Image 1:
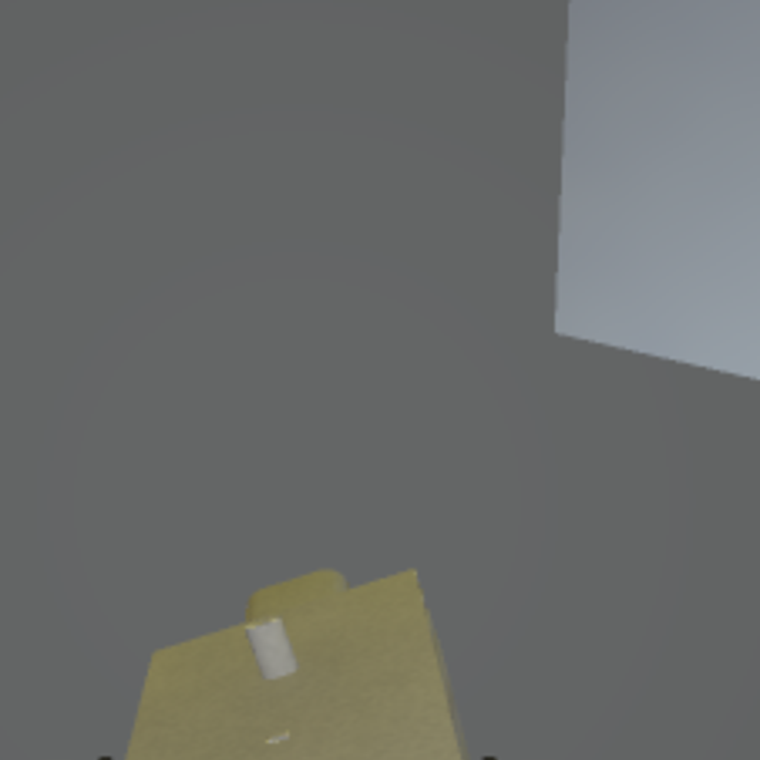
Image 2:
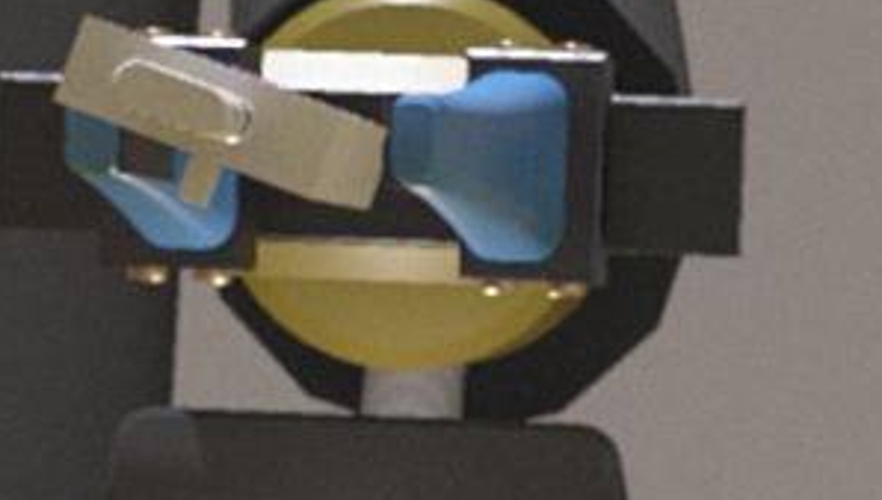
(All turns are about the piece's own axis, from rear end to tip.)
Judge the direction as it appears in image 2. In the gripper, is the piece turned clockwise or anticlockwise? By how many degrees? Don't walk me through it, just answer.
Clockwise, 19°
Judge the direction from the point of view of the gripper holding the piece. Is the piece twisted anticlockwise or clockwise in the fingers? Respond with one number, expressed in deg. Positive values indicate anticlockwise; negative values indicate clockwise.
19
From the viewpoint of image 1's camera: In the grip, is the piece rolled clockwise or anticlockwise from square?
Anticlockwise
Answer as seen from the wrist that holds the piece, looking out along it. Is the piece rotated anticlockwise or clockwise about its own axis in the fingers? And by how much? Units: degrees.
Anticlockwise, 19°
